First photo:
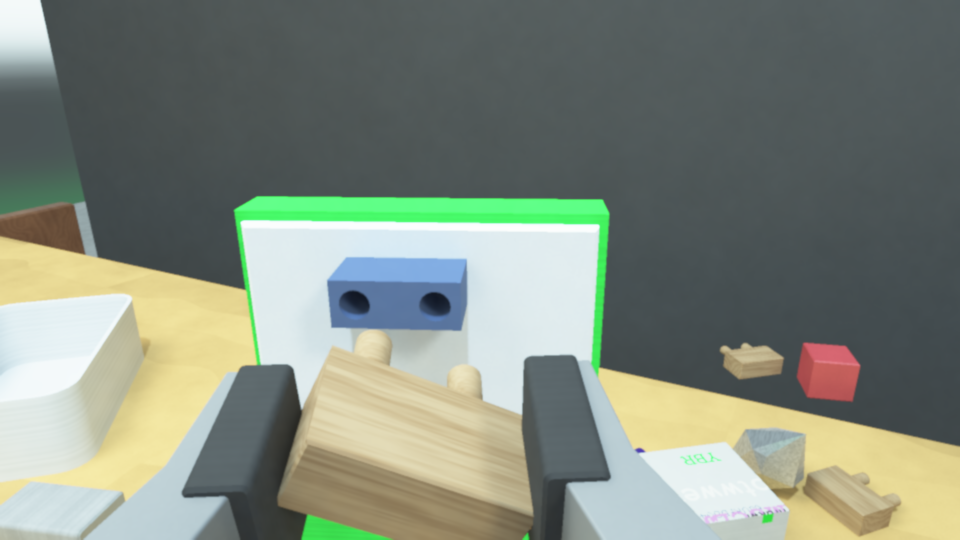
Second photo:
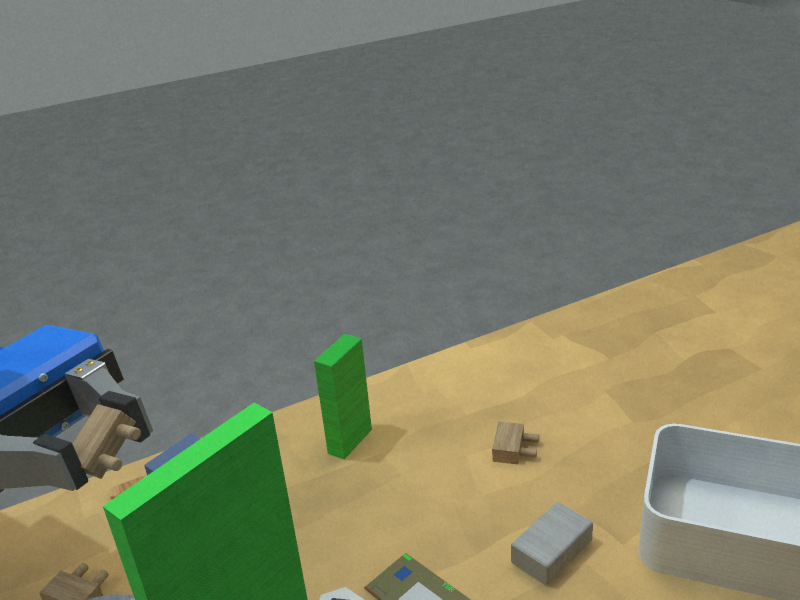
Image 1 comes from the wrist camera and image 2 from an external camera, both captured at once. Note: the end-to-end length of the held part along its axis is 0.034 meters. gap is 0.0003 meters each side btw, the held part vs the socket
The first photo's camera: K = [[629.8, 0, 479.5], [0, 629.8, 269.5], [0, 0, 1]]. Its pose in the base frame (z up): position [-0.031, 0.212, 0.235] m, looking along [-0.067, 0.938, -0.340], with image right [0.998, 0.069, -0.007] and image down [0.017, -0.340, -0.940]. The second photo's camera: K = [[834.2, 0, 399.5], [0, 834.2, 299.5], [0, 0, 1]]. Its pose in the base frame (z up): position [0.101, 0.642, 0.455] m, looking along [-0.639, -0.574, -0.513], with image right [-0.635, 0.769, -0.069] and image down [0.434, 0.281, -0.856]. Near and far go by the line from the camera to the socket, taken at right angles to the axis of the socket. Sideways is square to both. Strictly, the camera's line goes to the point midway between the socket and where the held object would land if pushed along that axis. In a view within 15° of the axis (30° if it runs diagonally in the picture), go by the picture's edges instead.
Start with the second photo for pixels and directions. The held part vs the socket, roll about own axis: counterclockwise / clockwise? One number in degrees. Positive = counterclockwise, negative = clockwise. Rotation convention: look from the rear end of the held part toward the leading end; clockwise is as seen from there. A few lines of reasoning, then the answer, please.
Across its leading end, its midline runs from (114, 470) to (139, 429)
Matched to the socket, that would run from (108, 463) to (145, 436)
So it's rolled about 28° clockwise
So: -28
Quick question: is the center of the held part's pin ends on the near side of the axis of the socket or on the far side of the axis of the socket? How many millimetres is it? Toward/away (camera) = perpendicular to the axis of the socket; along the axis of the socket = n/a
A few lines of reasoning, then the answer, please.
The second photo: leading end at (127, 449), socket at (170, 457)
The first photo: leading end at (420, 359), socket at (394, 305)
Let g be the gap along the axis, d the offset away from the second photo's camera, and s the offset downward in the second photo
s ≈ 8.3 mm
In the second photo it looks 20.3 mm out along the axis: 0.72 g - 0.69 d + 0.01 s = 20.3
In the first photo it looks 6.7 mm out along the axis: 0.44 g + 0.9 d + 0.04 s = 6.7
Solving: g = 23.7 mm, d = -4.5 mm
So: Near side, 4.5 mm
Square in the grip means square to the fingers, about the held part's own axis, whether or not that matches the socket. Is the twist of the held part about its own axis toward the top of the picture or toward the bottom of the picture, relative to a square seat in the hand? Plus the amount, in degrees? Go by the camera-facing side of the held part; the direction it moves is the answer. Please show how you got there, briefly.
Across its leading end, its midline runs from (114, 470) to (139, 429)
Square in the fingers, that would run from (108, 463) to (145, 436)
So it's rolled about 28° toward the bottom of the picture
So: Down, 28°
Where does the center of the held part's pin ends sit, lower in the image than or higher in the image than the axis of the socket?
Lower
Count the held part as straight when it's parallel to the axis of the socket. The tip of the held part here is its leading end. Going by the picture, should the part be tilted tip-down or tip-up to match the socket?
tip-down
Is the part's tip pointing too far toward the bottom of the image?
No
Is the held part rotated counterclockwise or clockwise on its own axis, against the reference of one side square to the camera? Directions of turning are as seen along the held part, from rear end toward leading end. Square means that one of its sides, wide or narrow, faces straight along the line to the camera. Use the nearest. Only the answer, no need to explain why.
Counterclockwise
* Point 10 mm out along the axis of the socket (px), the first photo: (384, 325)
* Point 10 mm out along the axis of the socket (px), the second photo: (158, 449)
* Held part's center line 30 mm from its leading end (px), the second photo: (91, 438)
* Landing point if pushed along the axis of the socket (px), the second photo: (155, 468)
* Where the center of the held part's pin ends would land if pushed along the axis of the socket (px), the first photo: (437, 307)
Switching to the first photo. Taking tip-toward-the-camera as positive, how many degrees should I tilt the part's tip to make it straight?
-6 degrees
